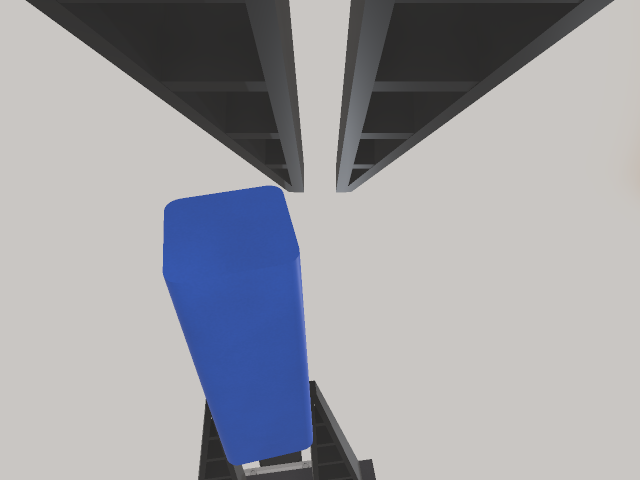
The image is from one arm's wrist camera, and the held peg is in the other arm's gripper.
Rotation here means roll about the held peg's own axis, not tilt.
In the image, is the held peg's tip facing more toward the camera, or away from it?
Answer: Toward

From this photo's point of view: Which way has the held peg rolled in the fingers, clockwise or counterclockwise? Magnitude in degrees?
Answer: Counterclockwise, 6°

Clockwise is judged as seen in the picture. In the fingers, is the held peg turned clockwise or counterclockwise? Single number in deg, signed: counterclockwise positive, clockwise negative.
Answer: 6

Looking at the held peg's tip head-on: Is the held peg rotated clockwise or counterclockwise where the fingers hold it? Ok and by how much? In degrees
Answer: Counterclockwise, 6°

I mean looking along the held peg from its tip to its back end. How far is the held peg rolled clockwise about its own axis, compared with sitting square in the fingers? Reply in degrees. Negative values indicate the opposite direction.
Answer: -6
